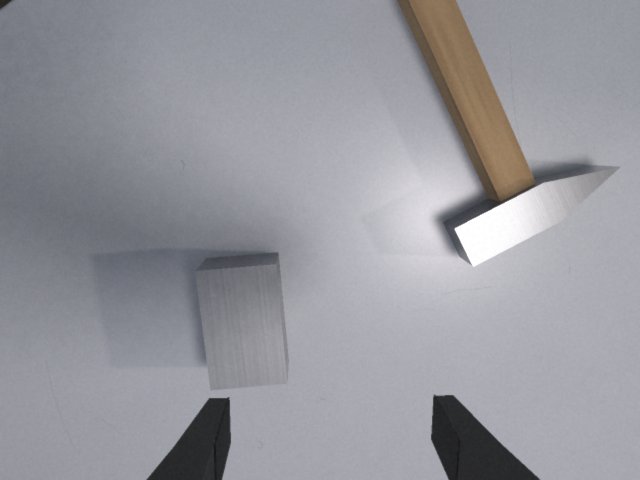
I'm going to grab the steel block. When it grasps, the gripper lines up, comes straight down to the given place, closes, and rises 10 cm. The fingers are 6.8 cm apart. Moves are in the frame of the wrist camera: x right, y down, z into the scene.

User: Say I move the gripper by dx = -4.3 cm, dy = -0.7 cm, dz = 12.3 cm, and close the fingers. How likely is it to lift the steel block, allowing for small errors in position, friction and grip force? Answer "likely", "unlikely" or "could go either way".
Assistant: likely
